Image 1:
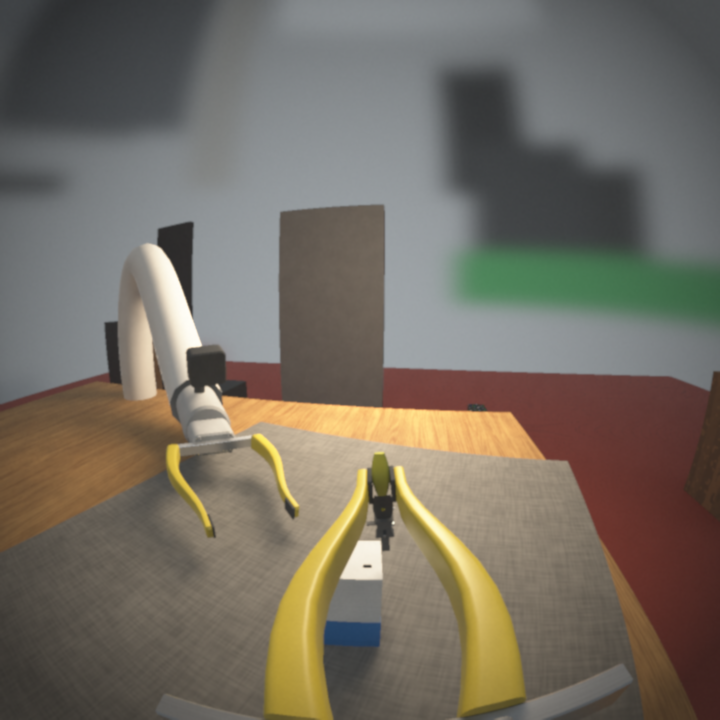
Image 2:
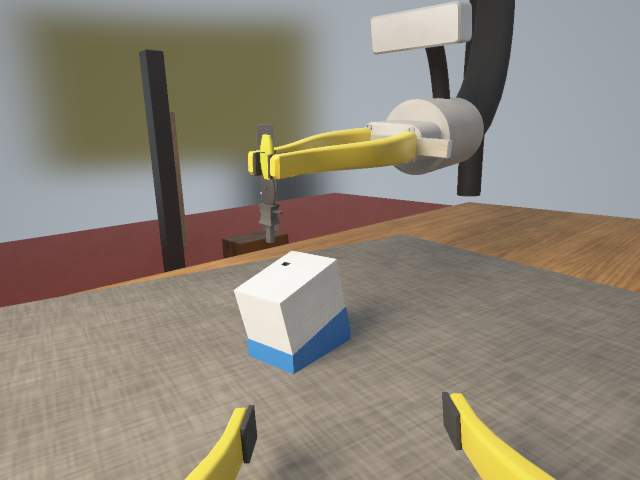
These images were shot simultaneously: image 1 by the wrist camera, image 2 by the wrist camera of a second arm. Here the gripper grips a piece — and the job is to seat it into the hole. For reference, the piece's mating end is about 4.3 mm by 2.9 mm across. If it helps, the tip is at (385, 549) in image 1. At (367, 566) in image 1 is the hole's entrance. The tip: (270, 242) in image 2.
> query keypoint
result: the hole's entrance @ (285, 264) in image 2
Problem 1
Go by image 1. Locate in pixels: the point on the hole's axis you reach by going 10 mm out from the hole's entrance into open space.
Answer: (367, 550)
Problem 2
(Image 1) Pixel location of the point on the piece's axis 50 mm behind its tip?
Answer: (380, 466)
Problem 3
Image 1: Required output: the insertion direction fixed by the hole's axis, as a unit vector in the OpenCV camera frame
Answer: [-0.01, 1.00, -0.07]
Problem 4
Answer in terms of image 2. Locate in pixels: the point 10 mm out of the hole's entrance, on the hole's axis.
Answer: (281, 247)
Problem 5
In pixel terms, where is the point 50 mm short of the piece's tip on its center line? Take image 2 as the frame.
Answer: (267, 149)
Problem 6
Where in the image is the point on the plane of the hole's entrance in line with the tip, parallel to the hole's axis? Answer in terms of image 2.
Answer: (274, 260)
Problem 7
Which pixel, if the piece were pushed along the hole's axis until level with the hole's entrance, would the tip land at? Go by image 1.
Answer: (385, 567)
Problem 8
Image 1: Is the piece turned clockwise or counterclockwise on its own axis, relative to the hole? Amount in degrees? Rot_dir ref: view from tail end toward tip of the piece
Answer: Hard to tell from this view: somewhere between 15° clockwise and 22° counterclockwise. A closer look or another angle would help.
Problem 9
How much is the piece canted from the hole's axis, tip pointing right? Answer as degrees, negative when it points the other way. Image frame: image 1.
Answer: +5
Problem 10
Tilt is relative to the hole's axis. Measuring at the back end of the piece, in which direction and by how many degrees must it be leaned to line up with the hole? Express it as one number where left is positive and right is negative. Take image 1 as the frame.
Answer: -5°
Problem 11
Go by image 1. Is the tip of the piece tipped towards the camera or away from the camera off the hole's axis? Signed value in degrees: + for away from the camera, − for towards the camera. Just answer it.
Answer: +11
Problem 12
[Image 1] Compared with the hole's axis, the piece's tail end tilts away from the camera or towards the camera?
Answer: Towards
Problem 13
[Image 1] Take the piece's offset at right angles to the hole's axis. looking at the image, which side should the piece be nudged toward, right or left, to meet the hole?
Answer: left
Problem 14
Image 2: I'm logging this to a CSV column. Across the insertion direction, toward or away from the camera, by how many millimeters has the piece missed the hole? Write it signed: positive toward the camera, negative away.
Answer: -7.9
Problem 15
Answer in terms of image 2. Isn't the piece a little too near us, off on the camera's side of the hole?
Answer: No
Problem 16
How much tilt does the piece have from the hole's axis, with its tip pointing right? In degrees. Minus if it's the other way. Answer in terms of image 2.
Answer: -11
